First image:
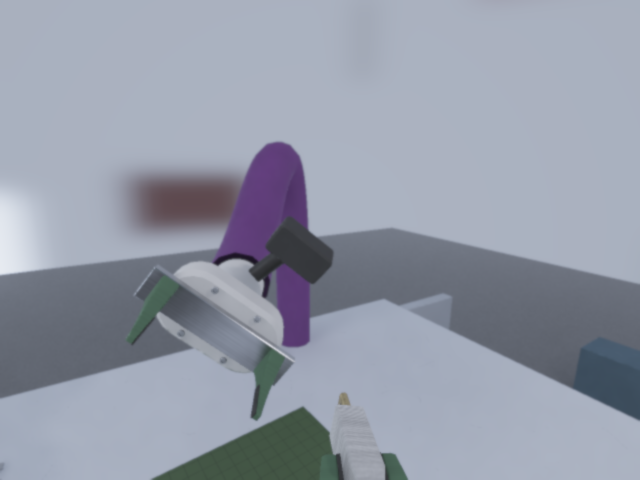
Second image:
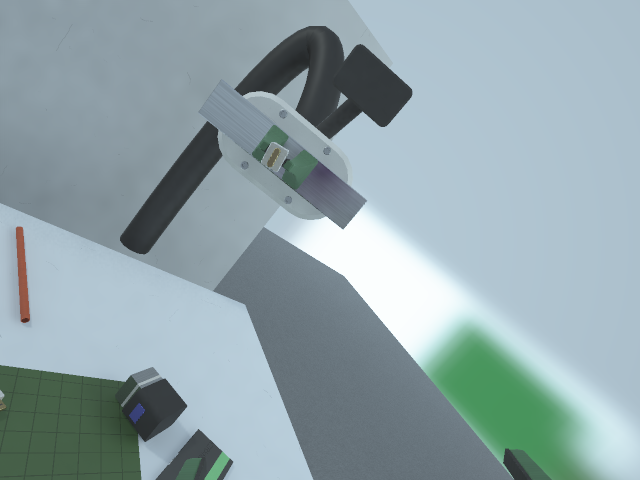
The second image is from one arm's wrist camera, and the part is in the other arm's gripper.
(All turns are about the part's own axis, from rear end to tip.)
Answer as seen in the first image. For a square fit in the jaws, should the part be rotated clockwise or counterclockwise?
counterclockwise
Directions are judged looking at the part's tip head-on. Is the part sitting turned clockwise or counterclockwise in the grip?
counterclockwise
